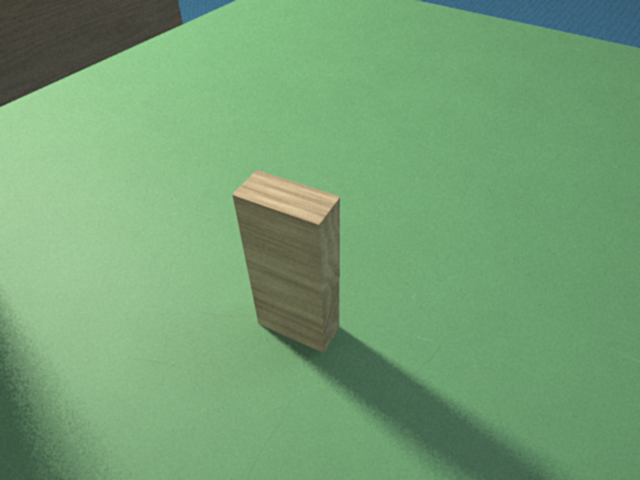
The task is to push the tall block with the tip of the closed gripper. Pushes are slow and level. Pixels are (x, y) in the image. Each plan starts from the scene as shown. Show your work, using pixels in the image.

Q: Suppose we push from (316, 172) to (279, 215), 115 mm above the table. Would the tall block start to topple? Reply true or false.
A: Center of mass: (293, 269)
The push is 115 mm up, and the edge of the base is 12 mm past the center of mass.
Tipping takes table friction over about 0.1, and most tables have more.
Answer: true

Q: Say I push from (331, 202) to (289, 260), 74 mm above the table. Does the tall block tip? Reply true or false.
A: Center of mass: (293, 269)
The push is 74 mm up, and the edge of the base is 12 mm past the center of mass.
Tipping takes table friction over about 0.2, and most tables have more.
Answer: true
